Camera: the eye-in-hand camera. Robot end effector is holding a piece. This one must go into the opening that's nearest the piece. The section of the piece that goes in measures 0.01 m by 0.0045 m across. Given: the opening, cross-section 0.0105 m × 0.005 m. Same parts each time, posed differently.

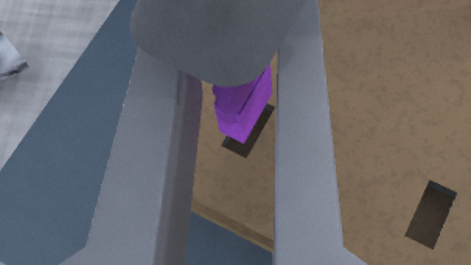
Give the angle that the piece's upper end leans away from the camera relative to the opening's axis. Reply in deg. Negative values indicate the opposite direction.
0.0

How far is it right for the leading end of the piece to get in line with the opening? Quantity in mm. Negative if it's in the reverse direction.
0

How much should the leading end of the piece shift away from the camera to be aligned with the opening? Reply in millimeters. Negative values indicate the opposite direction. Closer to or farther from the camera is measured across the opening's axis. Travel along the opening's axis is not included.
0

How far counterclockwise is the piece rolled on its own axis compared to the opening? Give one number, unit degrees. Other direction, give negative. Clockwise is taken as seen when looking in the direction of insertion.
0.0

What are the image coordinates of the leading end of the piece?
(246, 113)

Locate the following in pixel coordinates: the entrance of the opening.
(248, 126)

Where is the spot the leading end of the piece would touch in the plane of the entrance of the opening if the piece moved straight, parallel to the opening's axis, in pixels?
(248, 126)

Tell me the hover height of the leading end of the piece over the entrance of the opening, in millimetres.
6 mm

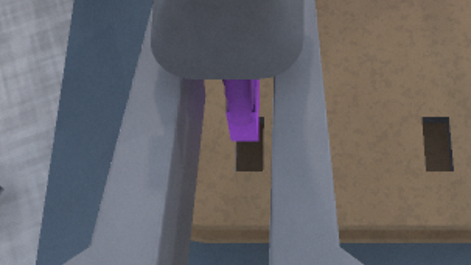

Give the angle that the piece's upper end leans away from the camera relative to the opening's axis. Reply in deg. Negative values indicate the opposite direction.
0.0

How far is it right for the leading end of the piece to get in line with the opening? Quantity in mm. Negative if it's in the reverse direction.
0

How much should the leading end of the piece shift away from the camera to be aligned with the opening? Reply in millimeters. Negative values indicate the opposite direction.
0

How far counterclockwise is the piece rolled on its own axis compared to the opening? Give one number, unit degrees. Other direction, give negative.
0.0

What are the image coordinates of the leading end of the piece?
(245, 113)

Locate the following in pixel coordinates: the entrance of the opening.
(249, 143)

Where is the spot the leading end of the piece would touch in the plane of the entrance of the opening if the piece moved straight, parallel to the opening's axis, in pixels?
(249, 143)

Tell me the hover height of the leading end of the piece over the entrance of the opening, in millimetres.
14 mm

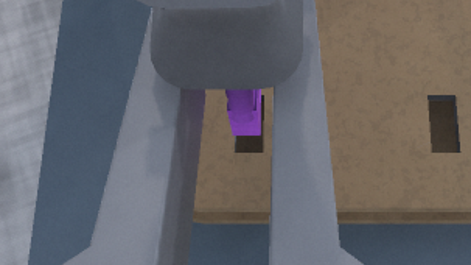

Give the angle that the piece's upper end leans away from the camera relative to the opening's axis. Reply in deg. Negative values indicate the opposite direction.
0.3

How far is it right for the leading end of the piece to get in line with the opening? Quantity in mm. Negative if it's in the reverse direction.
0

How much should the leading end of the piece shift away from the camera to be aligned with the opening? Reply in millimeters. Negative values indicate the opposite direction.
0

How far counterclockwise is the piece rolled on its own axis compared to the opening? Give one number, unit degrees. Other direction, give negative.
0.0

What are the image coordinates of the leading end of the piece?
(247, 107)

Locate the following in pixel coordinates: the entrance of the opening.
(249, 123)

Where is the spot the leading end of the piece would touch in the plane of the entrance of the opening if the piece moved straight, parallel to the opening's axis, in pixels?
(249, 122)

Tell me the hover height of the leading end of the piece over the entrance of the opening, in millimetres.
7 mm

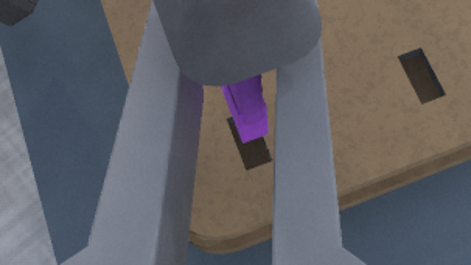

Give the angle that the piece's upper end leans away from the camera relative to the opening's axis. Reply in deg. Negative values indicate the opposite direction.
-0.1

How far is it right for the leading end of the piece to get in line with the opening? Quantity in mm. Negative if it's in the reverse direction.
0

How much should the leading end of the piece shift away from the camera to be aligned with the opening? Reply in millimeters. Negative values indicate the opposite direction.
0

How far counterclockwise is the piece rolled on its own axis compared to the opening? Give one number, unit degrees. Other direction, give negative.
0.0

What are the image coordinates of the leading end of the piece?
(245, 113)

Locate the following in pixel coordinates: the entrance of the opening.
(249, 139)

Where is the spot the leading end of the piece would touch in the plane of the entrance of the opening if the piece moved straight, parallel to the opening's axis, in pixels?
(248, 138)

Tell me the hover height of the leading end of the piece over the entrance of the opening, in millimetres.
11 mm

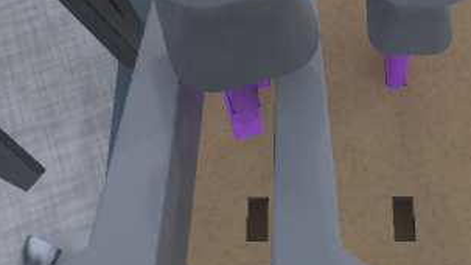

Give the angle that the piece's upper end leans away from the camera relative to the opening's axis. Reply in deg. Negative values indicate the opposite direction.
-2.6

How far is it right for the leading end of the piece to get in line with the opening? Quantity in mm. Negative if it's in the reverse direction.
0

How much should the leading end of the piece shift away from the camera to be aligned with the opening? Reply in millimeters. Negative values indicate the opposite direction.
0

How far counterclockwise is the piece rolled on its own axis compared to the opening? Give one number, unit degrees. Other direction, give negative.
16.8

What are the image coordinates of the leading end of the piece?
(240, 109)

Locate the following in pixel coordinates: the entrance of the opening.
(257, 218)

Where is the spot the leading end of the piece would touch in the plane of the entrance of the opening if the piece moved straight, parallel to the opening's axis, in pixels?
(257, 218)

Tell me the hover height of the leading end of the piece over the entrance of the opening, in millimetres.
62 mm

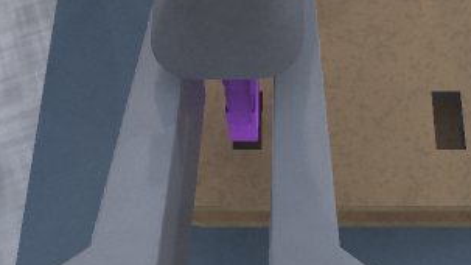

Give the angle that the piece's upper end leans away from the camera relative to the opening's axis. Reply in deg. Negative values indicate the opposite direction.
0.0

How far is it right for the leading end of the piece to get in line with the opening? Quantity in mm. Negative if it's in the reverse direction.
0

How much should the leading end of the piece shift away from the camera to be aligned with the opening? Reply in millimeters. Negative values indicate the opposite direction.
0

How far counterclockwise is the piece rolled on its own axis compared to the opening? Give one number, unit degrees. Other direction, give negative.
0.0

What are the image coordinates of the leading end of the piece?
(245, 113)

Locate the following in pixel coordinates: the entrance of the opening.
(247, 119)

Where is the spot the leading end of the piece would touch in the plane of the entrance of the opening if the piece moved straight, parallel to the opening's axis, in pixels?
(246, 119)

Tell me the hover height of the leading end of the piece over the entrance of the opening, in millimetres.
3 mm

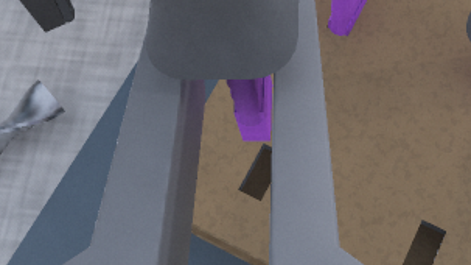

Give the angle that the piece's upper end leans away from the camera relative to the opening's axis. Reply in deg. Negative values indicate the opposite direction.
2.3

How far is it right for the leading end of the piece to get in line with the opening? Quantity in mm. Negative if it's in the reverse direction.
-1

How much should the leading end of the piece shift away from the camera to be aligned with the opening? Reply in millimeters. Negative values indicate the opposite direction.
-1

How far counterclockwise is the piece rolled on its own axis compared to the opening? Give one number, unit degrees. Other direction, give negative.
25.7

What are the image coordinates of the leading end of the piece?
(258, 113)

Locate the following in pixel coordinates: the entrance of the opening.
(262, 171)

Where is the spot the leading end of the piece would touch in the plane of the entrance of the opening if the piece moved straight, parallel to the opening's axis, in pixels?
(266, 164)

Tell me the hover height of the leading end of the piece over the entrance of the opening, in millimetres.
28 mm

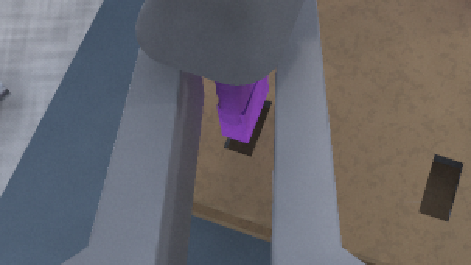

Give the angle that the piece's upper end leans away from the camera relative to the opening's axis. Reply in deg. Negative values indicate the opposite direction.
0.1

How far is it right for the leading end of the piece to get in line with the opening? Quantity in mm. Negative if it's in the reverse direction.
0

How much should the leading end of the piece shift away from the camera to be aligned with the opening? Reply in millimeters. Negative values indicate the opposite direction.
0

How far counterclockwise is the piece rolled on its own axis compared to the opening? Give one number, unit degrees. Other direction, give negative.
0.0

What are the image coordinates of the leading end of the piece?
(246, 113)

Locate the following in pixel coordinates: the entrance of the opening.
(248, 124)

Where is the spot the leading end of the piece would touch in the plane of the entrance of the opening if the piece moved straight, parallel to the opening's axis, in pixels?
(247, 124)

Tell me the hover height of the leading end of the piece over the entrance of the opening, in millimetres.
5 mm
